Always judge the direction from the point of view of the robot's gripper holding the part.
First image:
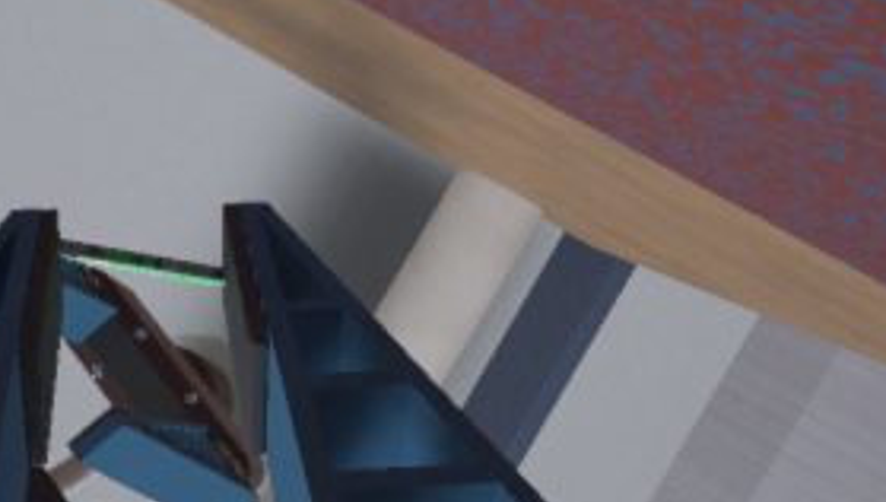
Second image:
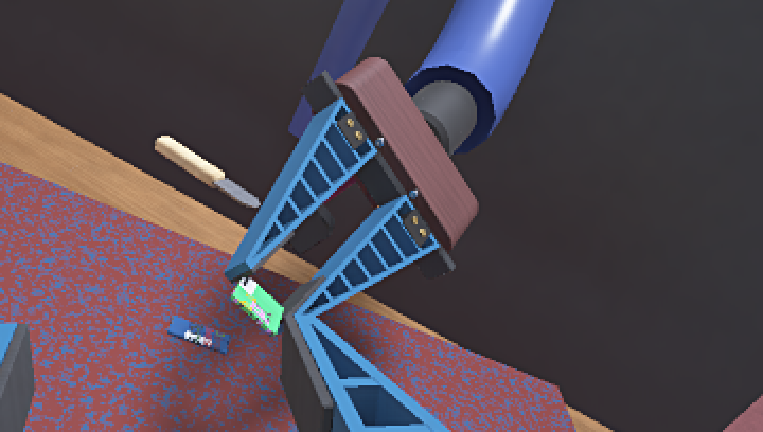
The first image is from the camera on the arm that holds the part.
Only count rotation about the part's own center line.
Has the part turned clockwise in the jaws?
Yes
